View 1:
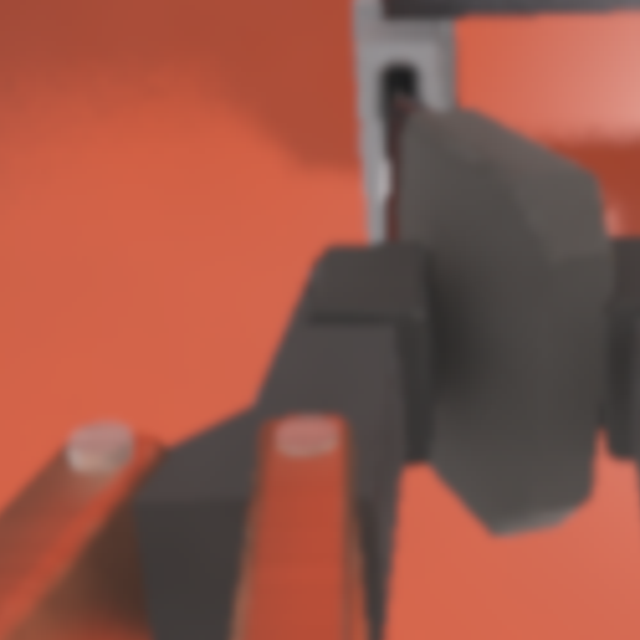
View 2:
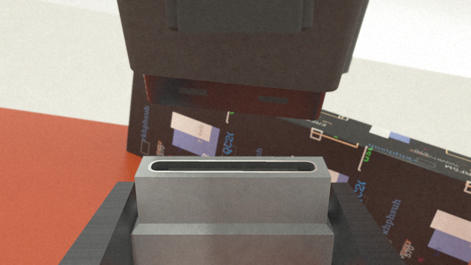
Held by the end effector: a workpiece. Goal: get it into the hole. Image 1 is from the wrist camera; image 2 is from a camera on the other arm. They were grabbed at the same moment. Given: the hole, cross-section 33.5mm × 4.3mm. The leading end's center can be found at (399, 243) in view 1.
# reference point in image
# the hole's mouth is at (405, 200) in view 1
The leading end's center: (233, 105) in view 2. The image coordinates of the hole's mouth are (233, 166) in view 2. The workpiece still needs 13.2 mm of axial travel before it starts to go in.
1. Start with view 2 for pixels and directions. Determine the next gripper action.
Tilt the workpiece's rear end 27° away from the camera, pivoting on its leading end. Roll it 6° counterclockwise, as seen from its rear end. Then slide it straight in.
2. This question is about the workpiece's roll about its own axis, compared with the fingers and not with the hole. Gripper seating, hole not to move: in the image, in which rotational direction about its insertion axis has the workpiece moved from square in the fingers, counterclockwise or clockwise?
Clockwise
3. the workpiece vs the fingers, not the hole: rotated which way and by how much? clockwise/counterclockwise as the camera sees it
clockwise, 6°
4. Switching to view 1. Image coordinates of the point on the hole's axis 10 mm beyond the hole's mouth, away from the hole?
(400, 232)
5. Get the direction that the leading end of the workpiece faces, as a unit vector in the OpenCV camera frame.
[-0.42, -0.29, 0.86]
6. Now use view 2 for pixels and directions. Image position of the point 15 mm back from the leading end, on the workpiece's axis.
(236, 42)
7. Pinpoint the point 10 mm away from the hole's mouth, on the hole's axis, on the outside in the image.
(233, 120)
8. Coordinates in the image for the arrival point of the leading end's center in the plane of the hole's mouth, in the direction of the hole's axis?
(233, 166)
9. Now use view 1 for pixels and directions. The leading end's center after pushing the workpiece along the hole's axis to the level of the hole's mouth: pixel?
(405, 200)
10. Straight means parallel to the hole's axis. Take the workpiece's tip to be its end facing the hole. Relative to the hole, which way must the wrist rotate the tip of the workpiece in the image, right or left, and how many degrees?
Right, 26 degrees
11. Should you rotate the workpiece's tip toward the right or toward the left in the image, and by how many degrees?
Toward the right, 26°
